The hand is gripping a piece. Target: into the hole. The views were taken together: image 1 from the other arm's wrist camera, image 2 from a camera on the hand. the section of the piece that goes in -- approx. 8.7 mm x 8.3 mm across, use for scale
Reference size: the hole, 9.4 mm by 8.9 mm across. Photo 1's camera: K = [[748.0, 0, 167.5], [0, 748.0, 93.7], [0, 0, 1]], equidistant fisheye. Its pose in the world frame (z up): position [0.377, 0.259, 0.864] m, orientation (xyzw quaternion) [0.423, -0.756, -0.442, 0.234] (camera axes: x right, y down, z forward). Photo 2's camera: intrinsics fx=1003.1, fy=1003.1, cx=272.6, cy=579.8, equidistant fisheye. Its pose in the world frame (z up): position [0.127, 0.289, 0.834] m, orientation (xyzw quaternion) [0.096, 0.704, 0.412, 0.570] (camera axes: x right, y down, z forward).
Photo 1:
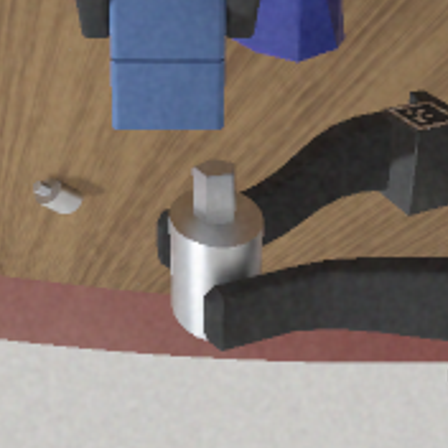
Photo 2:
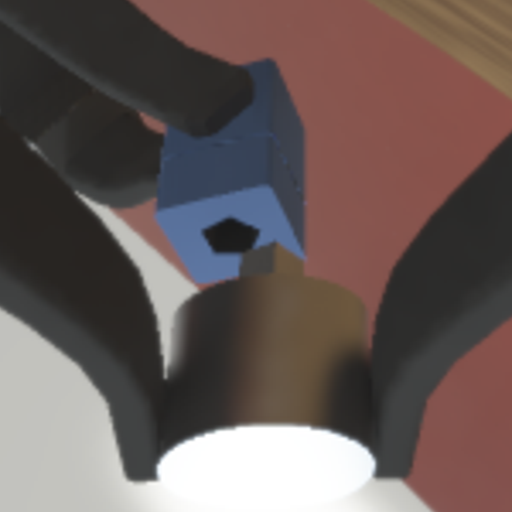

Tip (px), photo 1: (215, 167)
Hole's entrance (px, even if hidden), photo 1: (168, 109)
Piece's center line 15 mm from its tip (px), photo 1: (215, 233)
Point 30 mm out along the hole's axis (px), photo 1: (168, 255)
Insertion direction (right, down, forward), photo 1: [0.00, -0.94, -0.33]
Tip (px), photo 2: (271, 262)
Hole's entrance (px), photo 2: (231, 237)
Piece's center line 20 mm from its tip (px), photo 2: (267, 379)
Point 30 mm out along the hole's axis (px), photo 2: (222, 395)
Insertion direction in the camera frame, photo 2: [0.02, -0.92, 0.39]
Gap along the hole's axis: 15.9 mm
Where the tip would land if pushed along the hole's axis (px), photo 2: (273, 182)
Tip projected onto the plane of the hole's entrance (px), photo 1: (217, 91)
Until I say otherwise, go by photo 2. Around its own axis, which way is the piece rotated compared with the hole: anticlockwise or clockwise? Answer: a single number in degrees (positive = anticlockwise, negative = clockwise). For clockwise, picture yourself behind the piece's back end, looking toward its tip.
-9
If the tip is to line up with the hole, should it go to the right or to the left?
Left
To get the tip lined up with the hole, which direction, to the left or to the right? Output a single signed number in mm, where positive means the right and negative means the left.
-5.9
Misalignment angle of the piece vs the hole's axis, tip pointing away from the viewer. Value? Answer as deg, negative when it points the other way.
2
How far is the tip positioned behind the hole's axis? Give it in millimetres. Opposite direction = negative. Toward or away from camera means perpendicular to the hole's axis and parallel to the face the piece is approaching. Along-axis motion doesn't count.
-12.4
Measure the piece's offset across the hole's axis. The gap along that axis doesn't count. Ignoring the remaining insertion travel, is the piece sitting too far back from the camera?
No.
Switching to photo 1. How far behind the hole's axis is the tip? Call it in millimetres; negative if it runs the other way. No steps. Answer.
10.4
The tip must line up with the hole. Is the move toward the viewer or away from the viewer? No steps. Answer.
Toward
